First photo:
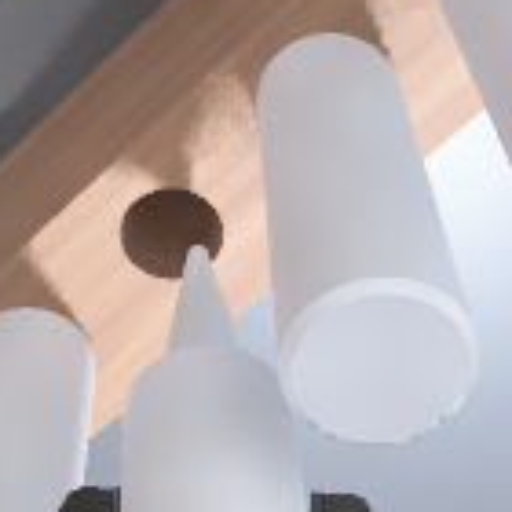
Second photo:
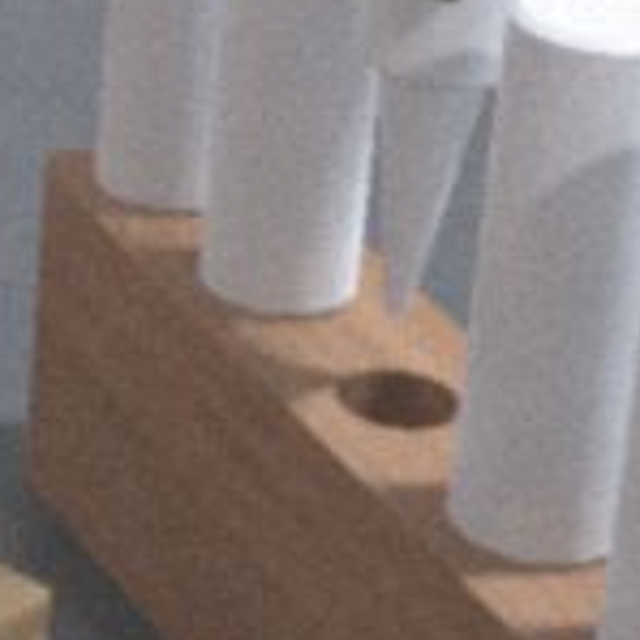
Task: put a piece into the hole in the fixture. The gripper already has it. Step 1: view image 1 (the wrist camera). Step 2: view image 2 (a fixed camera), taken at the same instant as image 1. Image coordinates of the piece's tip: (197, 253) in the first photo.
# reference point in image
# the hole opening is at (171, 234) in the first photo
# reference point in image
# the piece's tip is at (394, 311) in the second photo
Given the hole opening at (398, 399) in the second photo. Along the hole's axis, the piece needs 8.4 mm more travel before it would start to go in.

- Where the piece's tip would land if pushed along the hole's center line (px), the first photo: (197, 219)
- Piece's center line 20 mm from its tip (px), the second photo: (423, 141)
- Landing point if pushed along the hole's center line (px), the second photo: (386, 380)
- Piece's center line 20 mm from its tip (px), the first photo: (203, 353)
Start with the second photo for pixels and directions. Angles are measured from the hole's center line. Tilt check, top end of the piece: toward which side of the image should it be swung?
Left
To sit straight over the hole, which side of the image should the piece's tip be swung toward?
Right
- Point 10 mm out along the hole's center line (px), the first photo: (170, 275)
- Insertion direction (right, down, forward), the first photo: [-0.01, -0.52, 0.85]
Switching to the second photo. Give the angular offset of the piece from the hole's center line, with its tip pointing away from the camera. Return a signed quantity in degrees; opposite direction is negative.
-1
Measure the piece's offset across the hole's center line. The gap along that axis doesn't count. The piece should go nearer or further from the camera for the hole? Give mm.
Nearer, 3.6 mm.
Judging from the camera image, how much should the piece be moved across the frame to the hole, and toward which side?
1.4 mm toward the right
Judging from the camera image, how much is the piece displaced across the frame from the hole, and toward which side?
1.4 mm toward the left
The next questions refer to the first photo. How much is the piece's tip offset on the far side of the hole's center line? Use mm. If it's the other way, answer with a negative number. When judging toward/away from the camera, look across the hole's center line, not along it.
-2.2
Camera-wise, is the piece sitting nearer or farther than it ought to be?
nearer
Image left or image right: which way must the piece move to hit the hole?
Image left
